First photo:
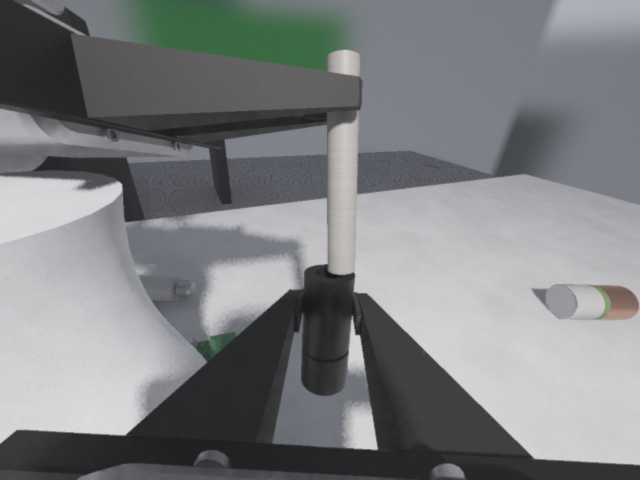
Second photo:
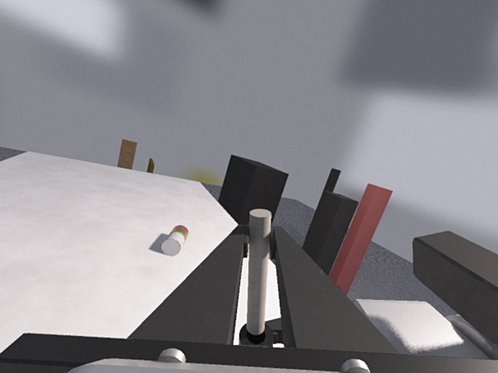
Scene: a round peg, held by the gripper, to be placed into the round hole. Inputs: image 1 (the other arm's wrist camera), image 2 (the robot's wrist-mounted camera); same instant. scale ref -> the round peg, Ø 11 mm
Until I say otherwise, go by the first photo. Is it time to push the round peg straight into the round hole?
No. Swing the round peg's tail end 3° right, pivoting on its tip. Shift the round peg 4.5 mm left and 0.6 mm to the near side. Then slide it straight in.
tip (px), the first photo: (341, 269)
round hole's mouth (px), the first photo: (329, 272)
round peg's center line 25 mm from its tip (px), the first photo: (341, 206)
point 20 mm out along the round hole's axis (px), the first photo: (332, 223)
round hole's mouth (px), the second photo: (256, 335)
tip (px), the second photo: (255, 326)
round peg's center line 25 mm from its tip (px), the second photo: (257, 292)
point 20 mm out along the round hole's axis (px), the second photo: (257, 306)
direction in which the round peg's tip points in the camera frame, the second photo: [-0.03, 0.96, 0.26]
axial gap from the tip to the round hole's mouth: 1.6 mm
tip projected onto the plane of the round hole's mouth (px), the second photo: (255, 328)
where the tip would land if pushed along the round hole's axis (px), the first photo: (340, 273)
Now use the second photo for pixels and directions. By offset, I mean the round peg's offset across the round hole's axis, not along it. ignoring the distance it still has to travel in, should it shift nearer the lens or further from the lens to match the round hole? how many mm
nearer the lens, 4.5 mm
